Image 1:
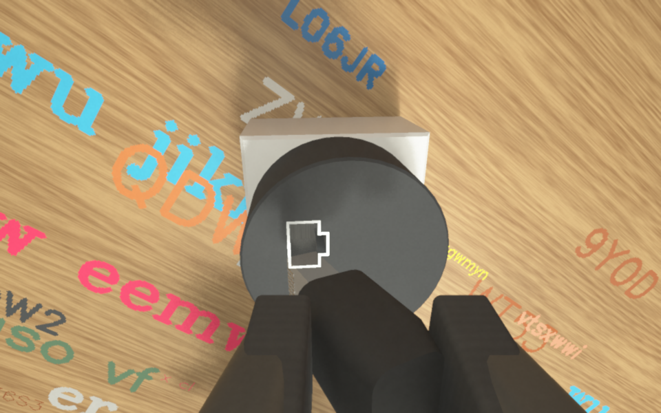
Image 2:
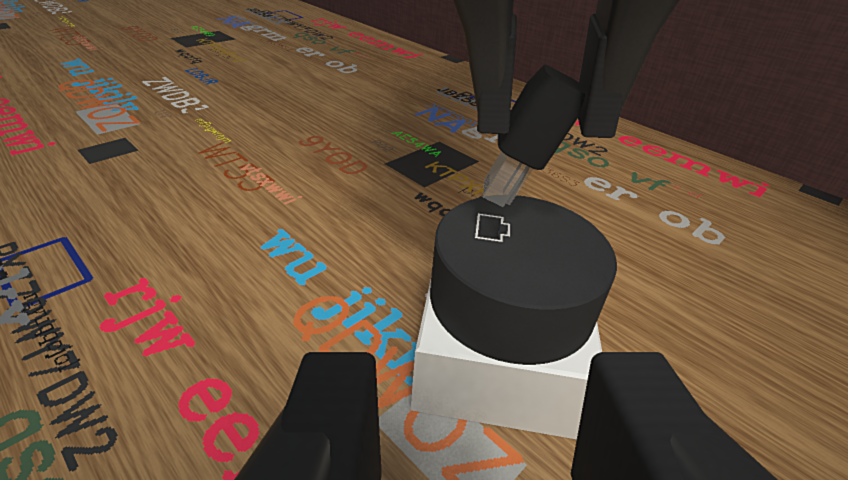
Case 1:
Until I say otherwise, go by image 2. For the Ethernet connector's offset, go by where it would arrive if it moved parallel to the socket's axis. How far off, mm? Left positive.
1 mm

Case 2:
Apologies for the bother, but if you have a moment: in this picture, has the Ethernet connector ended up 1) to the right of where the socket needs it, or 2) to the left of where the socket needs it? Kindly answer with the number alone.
2

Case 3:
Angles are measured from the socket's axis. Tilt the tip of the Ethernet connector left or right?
Right

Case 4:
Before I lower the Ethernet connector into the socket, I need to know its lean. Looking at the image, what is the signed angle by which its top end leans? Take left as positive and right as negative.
-20°

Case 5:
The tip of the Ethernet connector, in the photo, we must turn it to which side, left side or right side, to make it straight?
right

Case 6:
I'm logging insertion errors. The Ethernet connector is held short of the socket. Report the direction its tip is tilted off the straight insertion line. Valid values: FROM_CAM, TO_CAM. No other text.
TO_CAM

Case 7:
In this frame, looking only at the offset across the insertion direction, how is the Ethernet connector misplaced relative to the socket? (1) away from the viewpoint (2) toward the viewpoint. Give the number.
2

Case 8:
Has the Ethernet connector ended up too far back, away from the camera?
No

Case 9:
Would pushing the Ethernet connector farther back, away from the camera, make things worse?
No
